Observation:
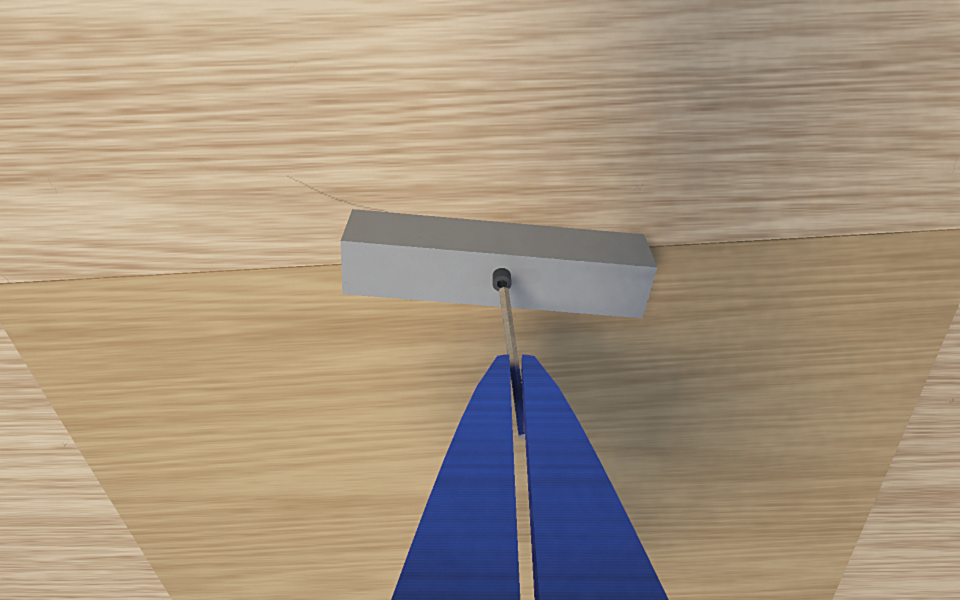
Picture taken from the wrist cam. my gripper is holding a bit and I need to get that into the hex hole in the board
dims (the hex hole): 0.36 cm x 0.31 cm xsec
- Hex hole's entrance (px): (501, 284)
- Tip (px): (503, 289)
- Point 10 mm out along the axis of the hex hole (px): (502, 302)
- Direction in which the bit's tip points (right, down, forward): [-0.09, -0.82, 0.57]
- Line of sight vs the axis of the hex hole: 34°
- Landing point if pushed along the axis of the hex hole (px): (503, 274)
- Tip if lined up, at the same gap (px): (502, 299)
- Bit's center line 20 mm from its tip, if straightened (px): (505, 329)
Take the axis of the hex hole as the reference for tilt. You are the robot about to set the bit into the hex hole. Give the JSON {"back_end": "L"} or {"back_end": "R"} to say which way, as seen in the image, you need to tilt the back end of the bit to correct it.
{"back_end": "L"}
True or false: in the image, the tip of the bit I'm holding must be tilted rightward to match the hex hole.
True
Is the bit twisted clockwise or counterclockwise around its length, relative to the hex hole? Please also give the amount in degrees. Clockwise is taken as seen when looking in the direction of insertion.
Hard to tell from this view: somewhere between 18° clockwise and 10° counterclockwise. I'd look again from closer, or from another side.
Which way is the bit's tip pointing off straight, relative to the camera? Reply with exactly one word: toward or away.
toward
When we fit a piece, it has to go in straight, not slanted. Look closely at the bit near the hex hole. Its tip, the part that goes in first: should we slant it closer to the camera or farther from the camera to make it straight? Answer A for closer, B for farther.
B
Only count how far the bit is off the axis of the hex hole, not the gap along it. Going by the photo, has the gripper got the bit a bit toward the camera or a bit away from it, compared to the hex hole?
A bit toward the camera, 4 mm.
